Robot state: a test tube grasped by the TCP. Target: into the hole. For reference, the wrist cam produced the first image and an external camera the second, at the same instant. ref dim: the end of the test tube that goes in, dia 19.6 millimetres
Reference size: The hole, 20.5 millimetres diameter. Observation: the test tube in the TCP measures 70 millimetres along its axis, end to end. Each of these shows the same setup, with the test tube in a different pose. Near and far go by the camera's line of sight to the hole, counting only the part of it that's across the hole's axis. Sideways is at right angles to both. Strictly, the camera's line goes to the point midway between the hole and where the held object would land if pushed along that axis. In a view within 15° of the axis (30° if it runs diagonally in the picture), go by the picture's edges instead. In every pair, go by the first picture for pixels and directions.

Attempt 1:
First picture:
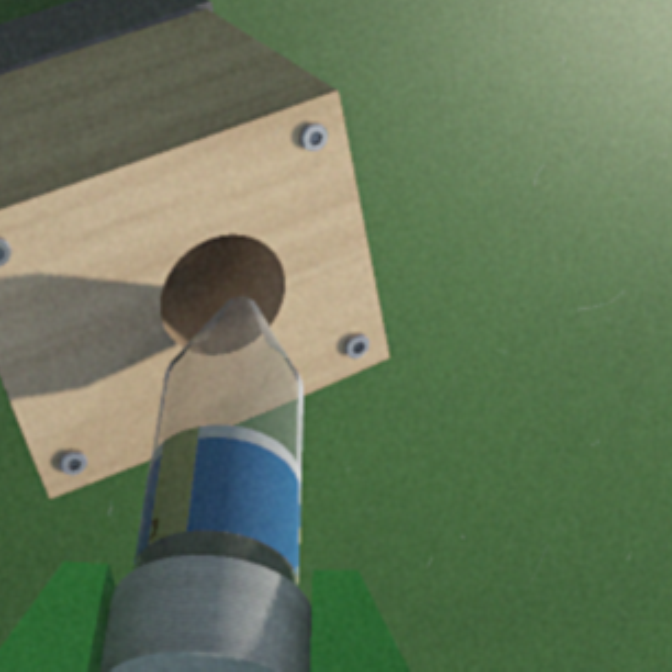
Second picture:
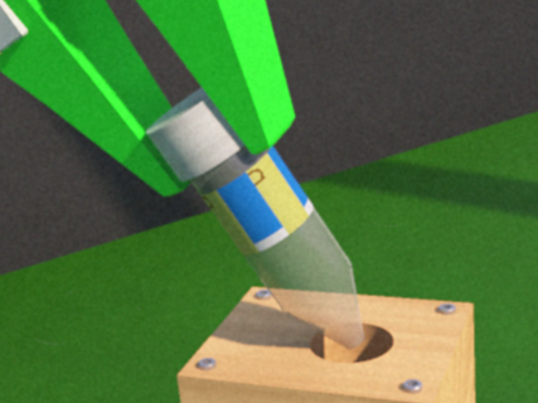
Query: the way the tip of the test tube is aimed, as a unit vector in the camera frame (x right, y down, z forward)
[0.00, -0.45, 0.89]

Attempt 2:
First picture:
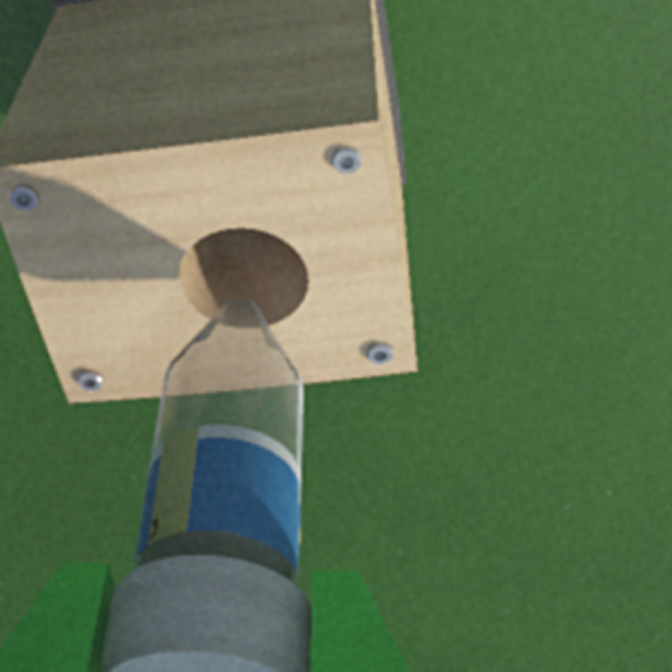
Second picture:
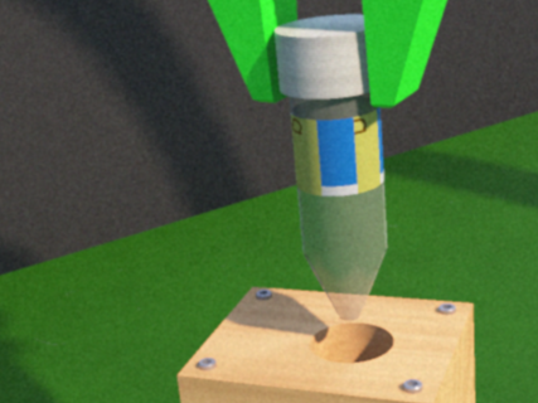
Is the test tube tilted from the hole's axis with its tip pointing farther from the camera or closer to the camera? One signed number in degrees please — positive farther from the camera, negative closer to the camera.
0
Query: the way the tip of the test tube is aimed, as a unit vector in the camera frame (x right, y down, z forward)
[0.00, -0.45, 0.89]

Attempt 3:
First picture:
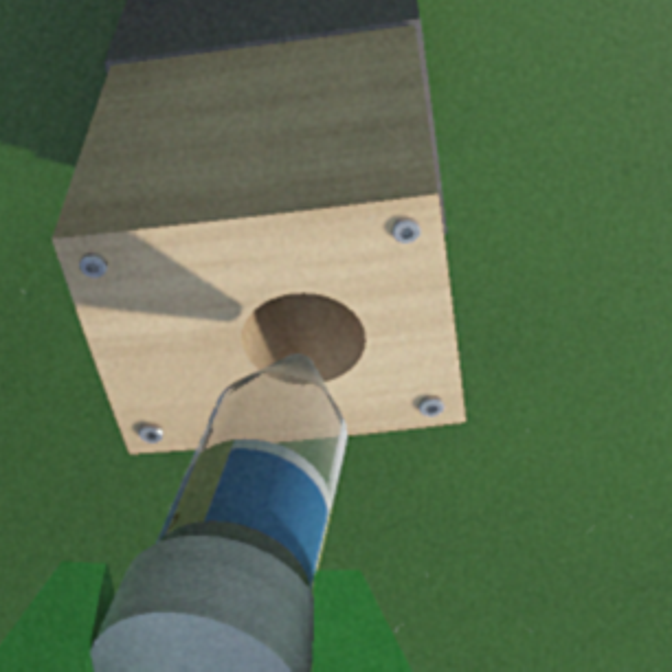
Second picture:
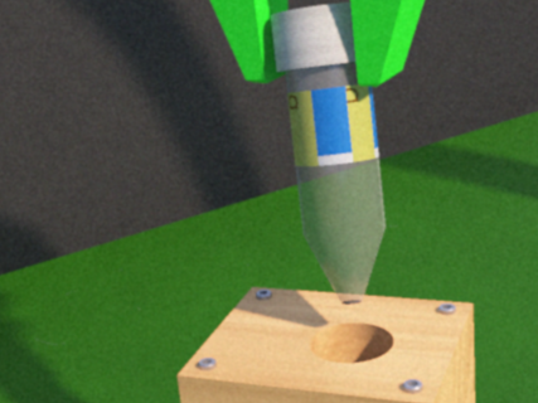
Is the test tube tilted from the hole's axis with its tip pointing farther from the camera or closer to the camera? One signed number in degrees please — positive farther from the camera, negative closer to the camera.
11
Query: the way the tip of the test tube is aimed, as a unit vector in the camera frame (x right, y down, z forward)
[0.14, -0.27, 0.95]
